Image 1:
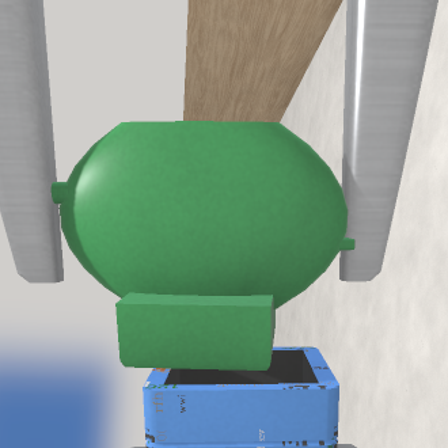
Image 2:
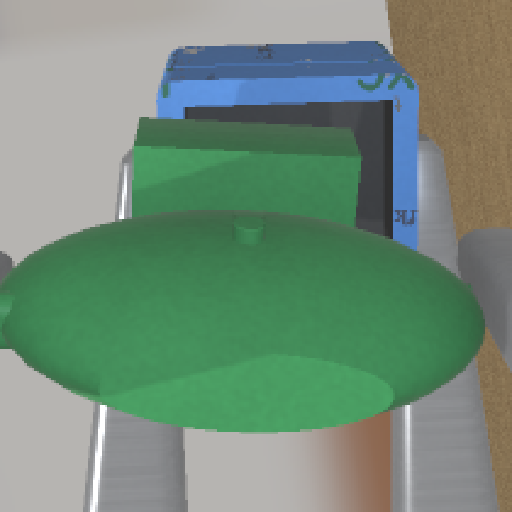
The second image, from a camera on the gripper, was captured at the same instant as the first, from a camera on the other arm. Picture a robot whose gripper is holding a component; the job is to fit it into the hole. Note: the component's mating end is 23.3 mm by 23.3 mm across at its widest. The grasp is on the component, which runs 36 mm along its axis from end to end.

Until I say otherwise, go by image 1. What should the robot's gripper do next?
Swing the component's back end 5° to the far side, pivoting on its tip. Roll it 5° counterclockwise, as seen from its back end. Shift the component 6 mm right. Then push it straight in.

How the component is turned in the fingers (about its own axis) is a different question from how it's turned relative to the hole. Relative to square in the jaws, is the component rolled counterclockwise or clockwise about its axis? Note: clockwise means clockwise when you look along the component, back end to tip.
clockwise
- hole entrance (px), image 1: (241, 365)
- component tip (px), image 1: (205, 347)
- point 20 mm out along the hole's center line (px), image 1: (240, 248)
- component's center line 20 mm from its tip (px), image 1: (202, 229)
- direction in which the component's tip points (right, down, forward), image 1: [0.00, 0.94, 0.33]
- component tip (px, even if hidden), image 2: (239, 215)
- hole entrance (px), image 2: (290, 203)
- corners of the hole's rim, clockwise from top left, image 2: (183, 107), (392, 100), (392, 294), (192, 303)
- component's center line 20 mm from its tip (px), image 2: (243, 299)
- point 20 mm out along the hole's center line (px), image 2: (303, 266)
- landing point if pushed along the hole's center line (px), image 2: (239, 206)
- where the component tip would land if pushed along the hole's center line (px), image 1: (206, 365)
